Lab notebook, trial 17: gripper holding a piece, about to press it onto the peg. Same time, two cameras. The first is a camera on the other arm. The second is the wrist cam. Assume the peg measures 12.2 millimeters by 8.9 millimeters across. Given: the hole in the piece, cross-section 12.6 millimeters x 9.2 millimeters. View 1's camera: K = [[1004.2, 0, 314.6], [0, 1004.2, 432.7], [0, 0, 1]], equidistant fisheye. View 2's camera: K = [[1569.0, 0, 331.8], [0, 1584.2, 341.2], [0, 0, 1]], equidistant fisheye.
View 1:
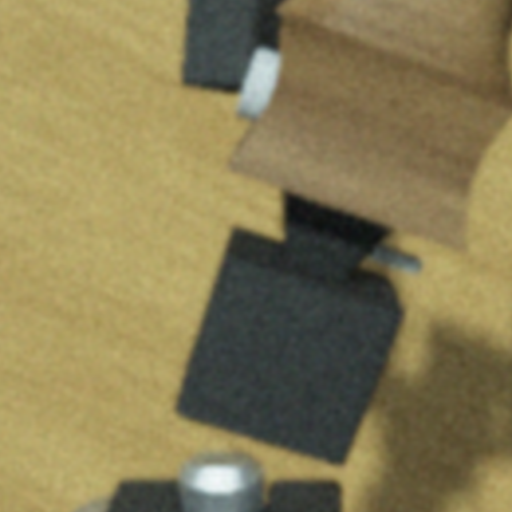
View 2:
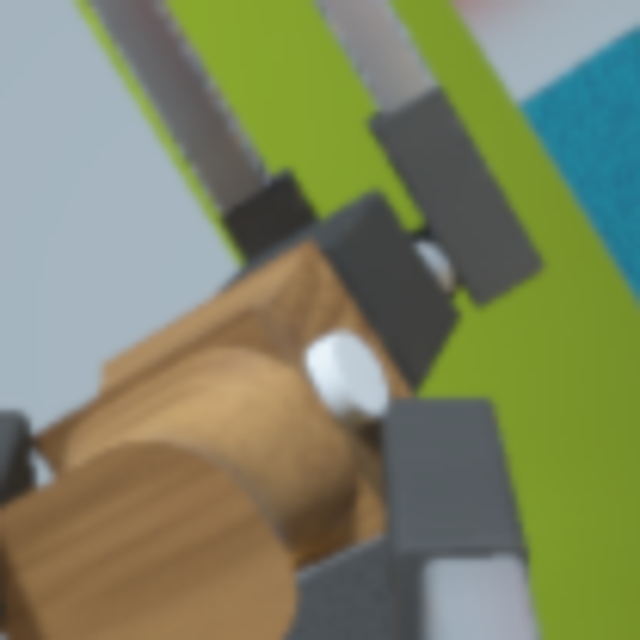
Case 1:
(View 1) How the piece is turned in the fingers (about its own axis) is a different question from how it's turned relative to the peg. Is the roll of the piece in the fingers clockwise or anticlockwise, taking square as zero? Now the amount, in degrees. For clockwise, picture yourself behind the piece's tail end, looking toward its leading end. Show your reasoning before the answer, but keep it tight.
Across its leading end, its midline runs from [179, 388] to [341, 439]
Square in the fingers, that would run from [196, 376] to [330, 454]
So it's rolled about 33° anticlockwise
Final answer: Anticlockwise, 33°
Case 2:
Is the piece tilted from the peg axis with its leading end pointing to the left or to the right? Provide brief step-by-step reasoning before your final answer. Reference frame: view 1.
Leading end at [261, 414]
50 mm back along its center line: [395, 50]
If it were straight, that would be at [249, 30]
The difference has a component of 150.8 px to the right
At about 8.58 px/mm, that's 150.8 / 8.58 = 17.6 mm
Its tail end leans asin(17.6 / 50) = 21° that way, so its leading end points to the left
Final answer: Left
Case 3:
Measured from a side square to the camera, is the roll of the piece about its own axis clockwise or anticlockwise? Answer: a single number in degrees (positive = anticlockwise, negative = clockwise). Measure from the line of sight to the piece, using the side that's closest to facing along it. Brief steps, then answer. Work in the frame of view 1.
Across its leading end, its midline runs from [179, 388] to [341, 439]
Square to the camera, that would run from [180, 385] to [341, 443]
So it's rolled about 6° anticlockwise
Final answer: 6
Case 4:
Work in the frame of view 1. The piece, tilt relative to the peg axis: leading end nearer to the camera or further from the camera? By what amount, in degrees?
Nearer, 7°
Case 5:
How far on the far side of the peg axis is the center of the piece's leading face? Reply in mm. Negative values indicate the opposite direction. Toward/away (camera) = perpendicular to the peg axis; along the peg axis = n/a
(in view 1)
-3.8
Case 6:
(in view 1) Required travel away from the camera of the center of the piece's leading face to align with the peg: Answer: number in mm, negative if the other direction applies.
3.8
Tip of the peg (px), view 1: [221, 459]
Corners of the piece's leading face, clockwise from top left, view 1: [185, 364], [337, 413], [345, 470], [171, 415]
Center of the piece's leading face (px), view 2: [348, 294]
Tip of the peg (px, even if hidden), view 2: [406, 288]
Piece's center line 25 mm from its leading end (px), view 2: [284, 377]
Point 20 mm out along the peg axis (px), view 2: [401, 297]
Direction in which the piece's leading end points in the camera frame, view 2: [0.28, -0.38, 0.88]
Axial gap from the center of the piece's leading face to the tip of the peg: 9.2 mm
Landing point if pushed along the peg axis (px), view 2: [353, 290]
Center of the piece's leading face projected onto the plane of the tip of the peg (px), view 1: [263, 472]
